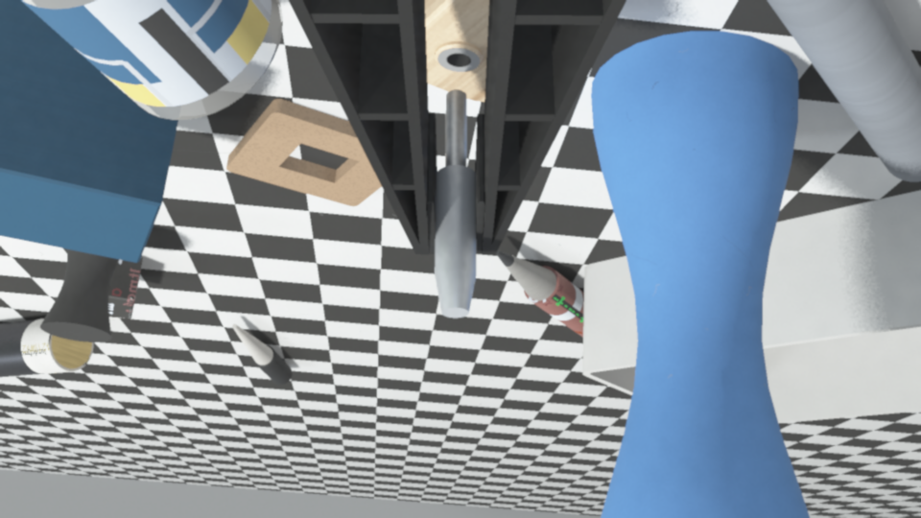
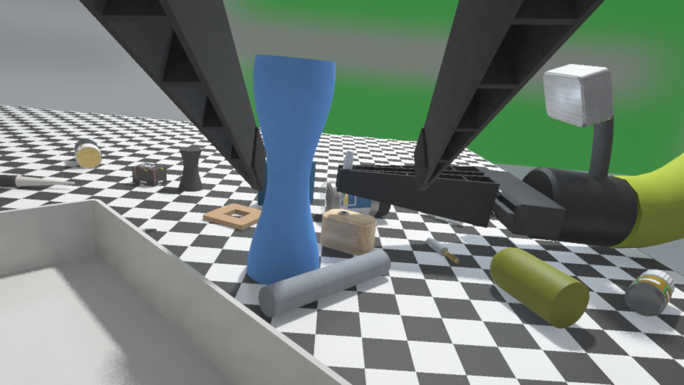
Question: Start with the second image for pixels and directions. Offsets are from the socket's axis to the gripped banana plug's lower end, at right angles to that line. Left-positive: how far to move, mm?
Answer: -2.6 mm

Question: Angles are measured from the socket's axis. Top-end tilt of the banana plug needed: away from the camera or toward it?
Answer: The top end needs tilting 3° away from the camera.

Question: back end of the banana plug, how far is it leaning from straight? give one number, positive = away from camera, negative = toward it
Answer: -3°

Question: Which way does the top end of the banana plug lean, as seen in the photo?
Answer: Right
